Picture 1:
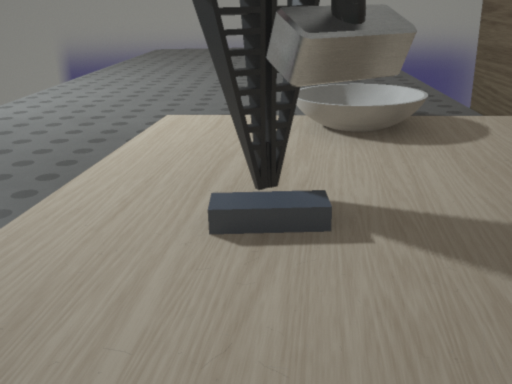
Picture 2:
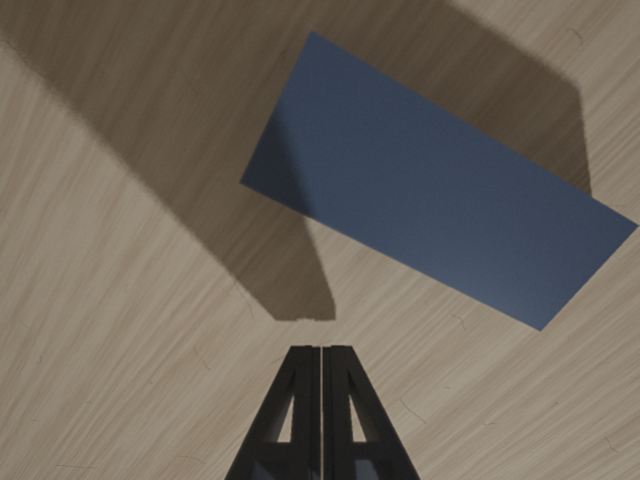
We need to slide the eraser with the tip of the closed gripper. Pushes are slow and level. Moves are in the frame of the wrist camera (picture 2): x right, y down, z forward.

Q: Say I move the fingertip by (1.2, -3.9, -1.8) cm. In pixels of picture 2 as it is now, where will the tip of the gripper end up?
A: (394, 150)

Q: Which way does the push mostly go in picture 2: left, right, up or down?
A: up

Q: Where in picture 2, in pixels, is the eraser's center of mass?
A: (433, 191)

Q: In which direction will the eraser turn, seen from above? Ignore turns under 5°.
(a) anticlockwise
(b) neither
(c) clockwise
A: c

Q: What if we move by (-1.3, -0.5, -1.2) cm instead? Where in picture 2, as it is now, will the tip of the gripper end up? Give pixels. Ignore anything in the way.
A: (248, 341)

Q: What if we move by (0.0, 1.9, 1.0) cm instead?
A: (321, 424)
